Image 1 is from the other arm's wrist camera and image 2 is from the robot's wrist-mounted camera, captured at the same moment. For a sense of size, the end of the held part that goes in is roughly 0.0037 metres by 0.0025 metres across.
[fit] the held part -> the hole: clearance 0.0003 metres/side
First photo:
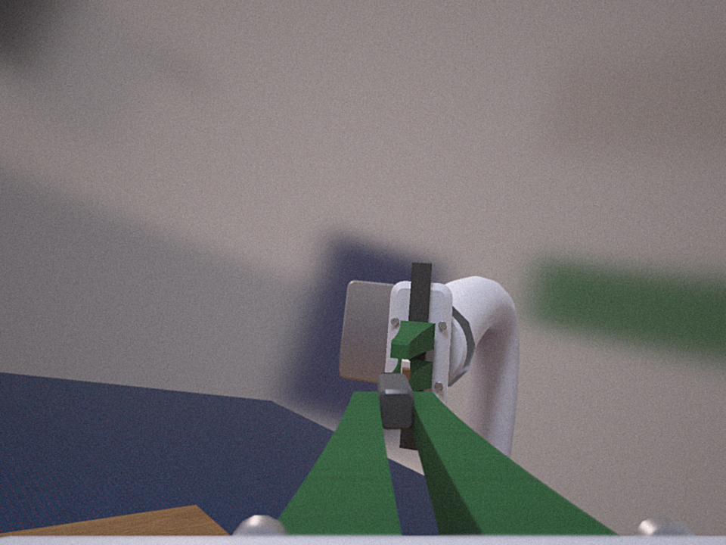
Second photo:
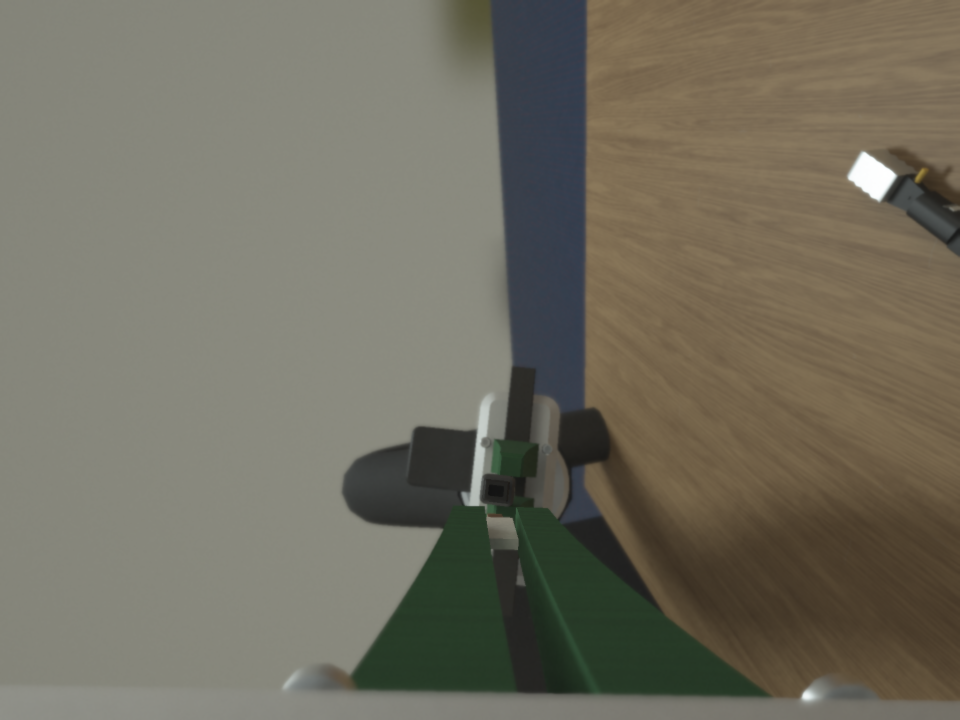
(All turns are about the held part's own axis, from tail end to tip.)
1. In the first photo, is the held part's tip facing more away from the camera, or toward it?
toward

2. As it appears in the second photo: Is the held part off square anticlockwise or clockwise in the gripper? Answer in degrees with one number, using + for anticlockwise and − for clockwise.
0

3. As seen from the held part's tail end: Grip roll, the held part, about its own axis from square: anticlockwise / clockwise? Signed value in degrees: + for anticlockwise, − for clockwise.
0
